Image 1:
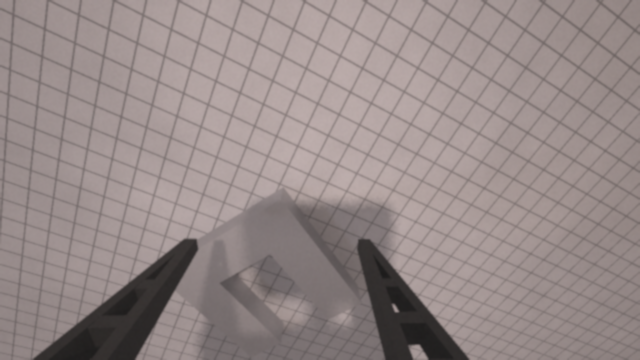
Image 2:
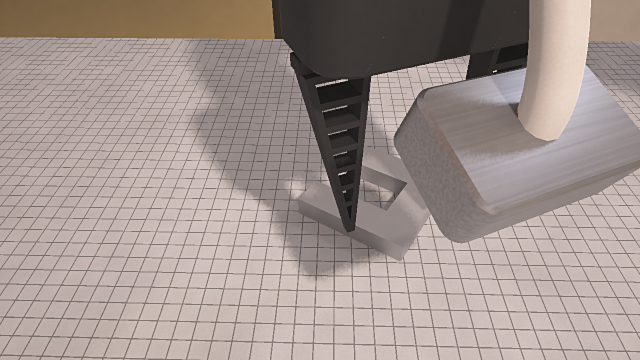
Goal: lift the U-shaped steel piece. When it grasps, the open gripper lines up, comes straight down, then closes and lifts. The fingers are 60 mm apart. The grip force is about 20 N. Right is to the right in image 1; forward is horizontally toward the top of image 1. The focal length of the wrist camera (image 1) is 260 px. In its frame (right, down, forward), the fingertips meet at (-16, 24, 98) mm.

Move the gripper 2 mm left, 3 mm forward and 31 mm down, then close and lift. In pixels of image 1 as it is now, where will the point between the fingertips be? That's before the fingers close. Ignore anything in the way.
(280, 199)

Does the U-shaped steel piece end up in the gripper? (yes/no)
no
